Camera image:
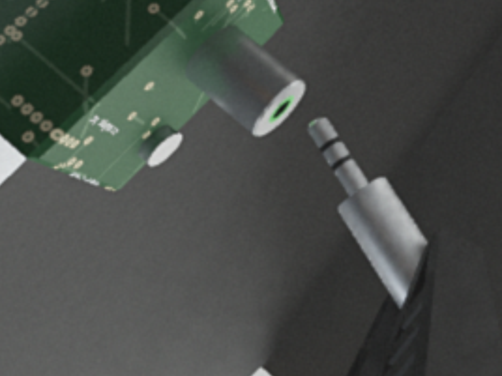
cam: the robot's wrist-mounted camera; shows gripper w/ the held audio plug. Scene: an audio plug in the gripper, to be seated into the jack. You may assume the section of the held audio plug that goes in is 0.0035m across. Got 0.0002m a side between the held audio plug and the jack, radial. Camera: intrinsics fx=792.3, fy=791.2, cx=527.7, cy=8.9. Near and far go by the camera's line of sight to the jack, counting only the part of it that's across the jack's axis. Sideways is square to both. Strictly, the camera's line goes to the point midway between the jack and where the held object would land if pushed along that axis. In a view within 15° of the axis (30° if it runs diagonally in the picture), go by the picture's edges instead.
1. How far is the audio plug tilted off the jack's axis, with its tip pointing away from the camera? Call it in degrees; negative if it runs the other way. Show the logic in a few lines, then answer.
If it were straight, the audio plug would be seen about 77° from end-on
It's seen about 75° from end-on
Its rear end leans 77 - 75 = 2° towards the camera, so its tip points away from the camera
So: 2
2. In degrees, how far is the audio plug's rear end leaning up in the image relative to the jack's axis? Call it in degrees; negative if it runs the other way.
-17
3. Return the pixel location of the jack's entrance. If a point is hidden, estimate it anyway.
(281, 109)
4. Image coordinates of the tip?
(315, 121)
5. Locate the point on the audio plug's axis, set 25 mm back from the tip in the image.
(399, 252)
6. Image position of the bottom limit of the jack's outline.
(272, 118)
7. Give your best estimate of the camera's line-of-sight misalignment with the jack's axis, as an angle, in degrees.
74 degrees
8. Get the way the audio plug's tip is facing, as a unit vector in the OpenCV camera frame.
[-0.58, -0.78, 0.22]
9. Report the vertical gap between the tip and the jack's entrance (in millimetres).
5.5 mm
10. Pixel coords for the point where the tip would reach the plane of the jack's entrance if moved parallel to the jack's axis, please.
(290, 101)
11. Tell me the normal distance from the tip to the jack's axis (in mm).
2.1 mm
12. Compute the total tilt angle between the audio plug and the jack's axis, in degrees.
17 degrees
